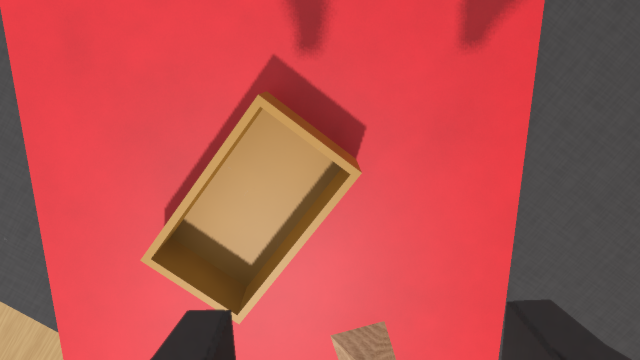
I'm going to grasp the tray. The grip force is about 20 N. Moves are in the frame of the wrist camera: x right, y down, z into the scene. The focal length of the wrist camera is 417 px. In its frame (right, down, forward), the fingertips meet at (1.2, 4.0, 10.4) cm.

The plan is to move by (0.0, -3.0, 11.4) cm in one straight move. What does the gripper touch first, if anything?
Nothing

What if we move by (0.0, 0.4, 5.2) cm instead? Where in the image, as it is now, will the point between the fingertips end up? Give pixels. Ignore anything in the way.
(352, 298)

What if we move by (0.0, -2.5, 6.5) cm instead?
(349, 216)

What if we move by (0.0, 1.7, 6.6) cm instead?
(349, 320)

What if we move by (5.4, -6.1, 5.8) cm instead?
(489, 126)

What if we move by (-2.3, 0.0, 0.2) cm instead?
(277, 338)

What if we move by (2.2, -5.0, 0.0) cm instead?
(457, 141)

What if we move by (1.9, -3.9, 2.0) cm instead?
(426, 183)
